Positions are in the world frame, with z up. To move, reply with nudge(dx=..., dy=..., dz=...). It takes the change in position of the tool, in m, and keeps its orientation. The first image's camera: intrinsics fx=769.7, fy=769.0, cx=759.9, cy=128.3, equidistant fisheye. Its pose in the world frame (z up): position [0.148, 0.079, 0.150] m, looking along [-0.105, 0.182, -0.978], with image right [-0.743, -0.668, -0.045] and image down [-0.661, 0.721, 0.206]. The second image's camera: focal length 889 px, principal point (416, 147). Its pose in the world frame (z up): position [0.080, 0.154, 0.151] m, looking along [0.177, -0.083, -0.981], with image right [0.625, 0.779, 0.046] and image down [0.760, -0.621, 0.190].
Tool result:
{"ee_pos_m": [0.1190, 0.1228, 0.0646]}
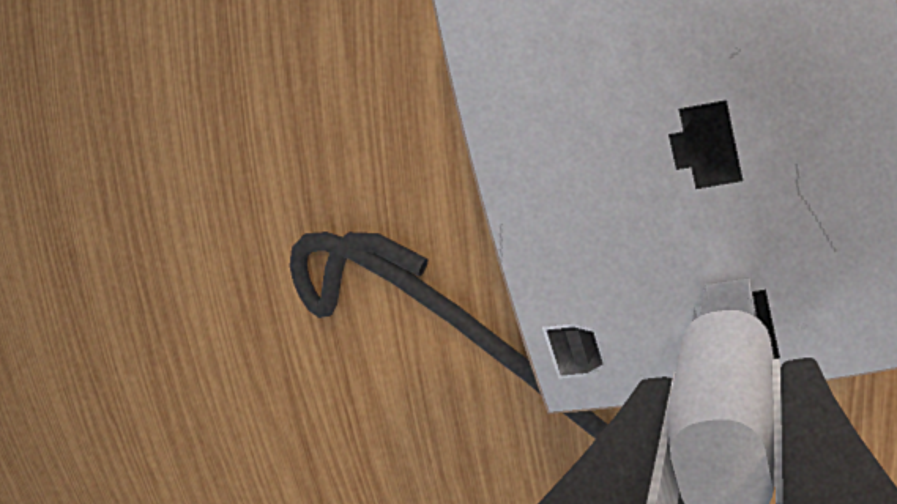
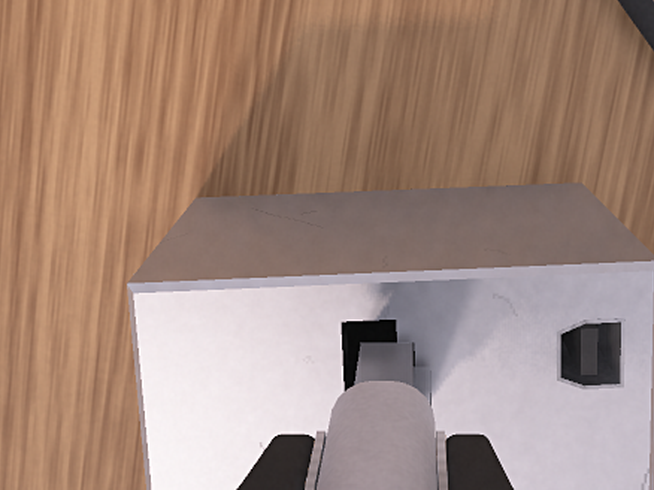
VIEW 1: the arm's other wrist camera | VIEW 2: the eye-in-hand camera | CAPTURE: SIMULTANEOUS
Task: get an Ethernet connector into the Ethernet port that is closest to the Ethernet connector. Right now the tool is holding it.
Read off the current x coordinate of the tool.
0.1190
